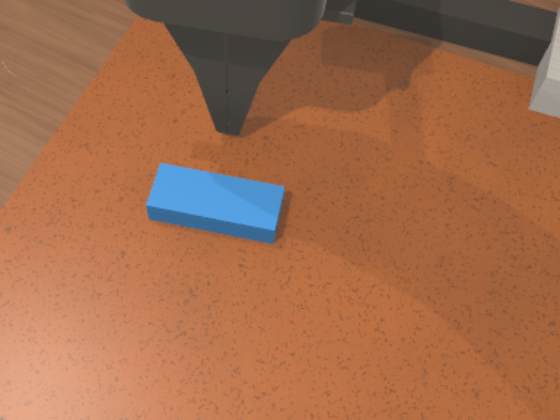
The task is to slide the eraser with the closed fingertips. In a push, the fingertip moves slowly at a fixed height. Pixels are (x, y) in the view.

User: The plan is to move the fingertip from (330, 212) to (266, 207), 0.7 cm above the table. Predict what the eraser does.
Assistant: It slides along with almost no turn.
